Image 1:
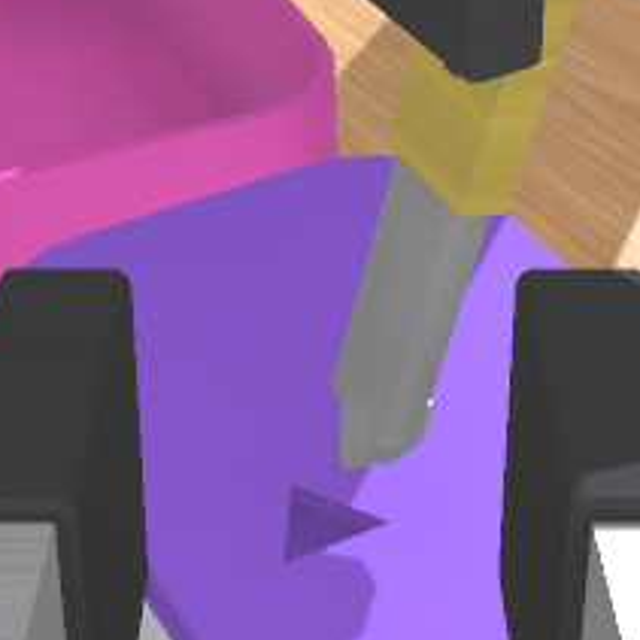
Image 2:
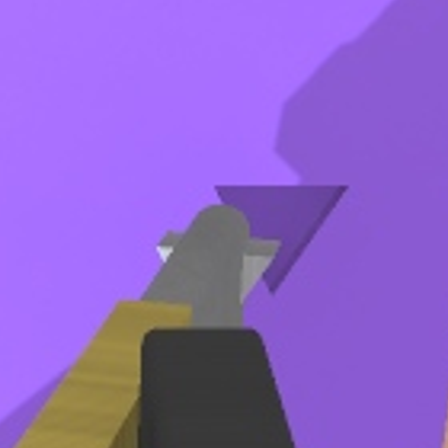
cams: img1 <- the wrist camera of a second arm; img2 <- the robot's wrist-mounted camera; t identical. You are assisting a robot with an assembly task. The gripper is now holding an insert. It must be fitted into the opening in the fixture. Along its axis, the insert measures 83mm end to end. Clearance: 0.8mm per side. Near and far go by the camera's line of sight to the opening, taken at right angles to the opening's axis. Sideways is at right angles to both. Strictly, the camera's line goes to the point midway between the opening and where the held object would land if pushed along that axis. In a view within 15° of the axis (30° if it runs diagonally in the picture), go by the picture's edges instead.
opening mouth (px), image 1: (321, 522)
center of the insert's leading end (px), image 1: (360, 455)
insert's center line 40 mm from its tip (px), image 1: (449, 164)
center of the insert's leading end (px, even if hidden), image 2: (229, 256)
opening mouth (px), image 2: (278, 223)
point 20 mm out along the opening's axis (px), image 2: (304, 293)
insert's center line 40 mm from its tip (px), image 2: (147, 398)
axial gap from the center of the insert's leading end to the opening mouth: 8 mm
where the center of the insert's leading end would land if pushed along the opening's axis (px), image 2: (221, 231)
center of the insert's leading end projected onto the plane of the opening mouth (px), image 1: (361, 501)

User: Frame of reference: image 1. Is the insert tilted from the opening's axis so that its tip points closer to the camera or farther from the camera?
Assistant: closer

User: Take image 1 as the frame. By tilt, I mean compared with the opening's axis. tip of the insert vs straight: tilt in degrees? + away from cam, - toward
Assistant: -4.8°

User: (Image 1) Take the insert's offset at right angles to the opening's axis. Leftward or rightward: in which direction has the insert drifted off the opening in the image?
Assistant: Rightward

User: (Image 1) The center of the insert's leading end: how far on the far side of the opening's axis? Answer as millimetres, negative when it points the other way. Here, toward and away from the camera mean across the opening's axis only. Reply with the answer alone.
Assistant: +4

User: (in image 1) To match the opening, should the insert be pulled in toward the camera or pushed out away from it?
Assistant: Pulled in

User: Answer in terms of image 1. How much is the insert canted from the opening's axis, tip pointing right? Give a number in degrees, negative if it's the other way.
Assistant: -15.5

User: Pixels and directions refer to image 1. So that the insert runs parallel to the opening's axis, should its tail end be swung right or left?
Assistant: left

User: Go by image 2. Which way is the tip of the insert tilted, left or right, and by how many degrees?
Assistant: Right, 13.8 degrees

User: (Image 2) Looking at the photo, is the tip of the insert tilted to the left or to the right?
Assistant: To the right.
